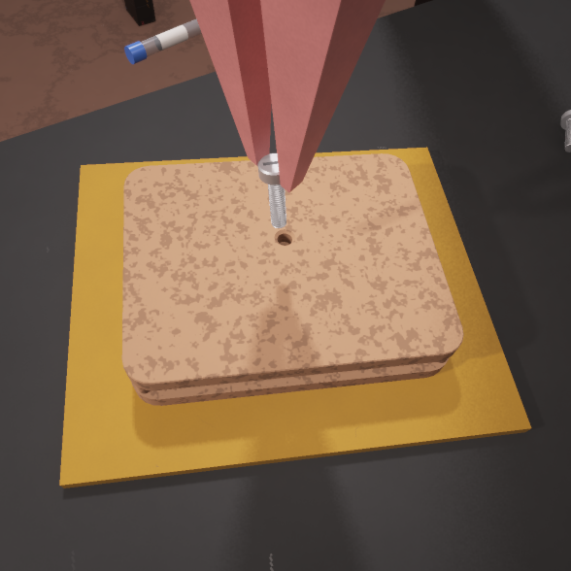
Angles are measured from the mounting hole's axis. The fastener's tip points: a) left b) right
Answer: b
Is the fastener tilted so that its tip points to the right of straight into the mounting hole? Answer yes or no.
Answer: yes
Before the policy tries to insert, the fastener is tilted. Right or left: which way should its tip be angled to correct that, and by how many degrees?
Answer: Left, 6.7 degrees
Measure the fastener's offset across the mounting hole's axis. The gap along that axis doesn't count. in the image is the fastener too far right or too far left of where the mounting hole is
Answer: too far left
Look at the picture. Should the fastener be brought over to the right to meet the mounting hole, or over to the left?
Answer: right
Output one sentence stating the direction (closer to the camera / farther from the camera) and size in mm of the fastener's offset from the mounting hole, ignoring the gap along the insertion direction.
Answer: The fastener is 11.3 mm closer to the camera.
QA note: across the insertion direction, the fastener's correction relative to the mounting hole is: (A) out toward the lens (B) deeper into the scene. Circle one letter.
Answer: B
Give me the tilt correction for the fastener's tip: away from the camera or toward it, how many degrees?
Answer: Away from the camera, 6.0°
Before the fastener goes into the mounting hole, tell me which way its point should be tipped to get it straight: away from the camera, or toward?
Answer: Away
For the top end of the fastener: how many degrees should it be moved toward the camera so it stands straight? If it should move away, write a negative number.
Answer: +6.0°
